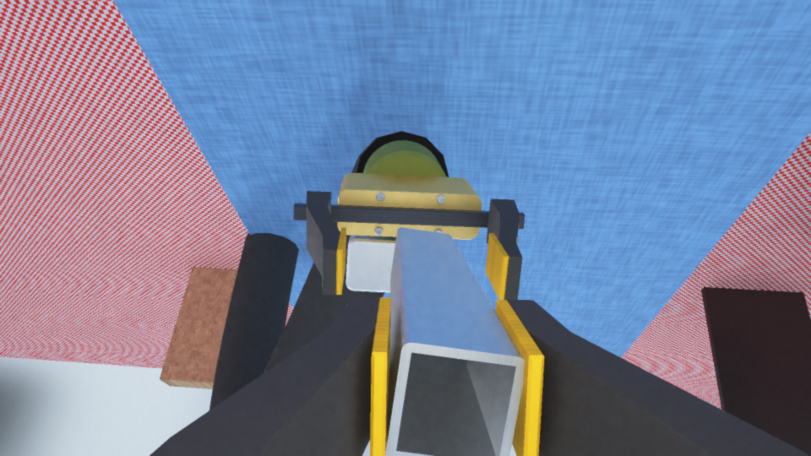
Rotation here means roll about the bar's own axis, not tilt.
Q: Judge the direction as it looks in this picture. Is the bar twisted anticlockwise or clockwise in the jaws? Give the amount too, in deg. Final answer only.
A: 7.0° clockwise
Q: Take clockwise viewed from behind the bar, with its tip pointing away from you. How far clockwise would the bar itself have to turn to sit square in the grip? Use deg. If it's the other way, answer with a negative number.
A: -7.0
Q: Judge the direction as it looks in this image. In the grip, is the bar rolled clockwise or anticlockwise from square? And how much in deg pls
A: 7.0° clockwise
